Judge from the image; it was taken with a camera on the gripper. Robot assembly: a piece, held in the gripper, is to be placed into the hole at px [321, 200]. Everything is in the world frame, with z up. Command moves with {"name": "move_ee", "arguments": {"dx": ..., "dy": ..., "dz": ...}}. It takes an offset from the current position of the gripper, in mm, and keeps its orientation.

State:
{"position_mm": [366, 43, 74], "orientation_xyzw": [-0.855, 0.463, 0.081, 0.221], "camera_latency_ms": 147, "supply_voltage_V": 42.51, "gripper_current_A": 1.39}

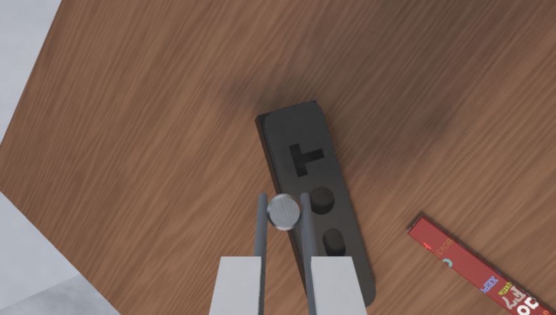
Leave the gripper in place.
{"name": "move_ee", "arguments": {"dx": 0, "dy": 0, "dz": 0}}
